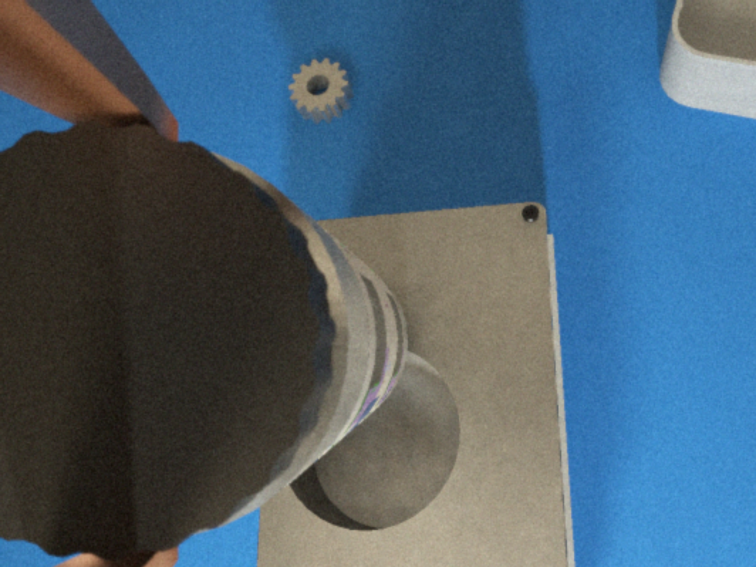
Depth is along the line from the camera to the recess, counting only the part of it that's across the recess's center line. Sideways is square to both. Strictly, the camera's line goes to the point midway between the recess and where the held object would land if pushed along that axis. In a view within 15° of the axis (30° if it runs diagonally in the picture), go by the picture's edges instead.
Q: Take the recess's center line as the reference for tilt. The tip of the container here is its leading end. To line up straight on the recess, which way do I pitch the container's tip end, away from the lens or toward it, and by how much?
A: Toward the lens, 14.8°
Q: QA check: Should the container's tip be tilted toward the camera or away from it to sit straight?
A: The tip should be tilted 14.8° toward the camera.
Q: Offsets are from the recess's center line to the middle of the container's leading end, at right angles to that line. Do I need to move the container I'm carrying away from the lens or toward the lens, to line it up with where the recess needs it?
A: I need to move it toward the lens.
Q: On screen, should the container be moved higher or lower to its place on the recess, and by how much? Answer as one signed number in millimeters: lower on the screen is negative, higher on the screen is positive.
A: -19 mm
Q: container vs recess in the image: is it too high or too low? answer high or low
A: high
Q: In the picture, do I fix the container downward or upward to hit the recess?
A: Fix it downward in the picture.
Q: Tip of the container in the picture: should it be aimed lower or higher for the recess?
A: lower
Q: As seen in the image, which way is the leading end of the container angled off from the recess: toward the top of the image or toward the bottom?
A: top
